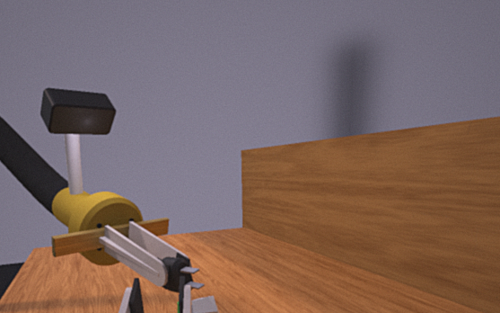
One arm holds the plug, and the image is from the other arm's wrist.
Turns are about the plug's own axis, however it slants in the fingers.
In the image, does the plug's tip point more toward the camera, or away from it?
Toward
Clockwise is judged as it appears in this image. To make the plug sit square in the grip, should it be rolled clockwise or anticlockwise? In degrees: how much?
12° clockwise
